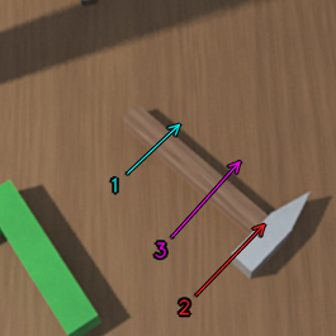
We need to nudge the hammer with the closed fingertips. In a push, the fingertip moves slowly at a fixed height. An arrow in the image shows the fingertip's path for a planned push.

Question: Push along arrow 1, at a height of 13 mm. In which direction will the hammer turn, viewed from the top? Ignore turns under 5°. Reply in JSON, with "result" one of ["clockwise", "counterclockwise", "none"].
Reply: {"result": "clockwise"}
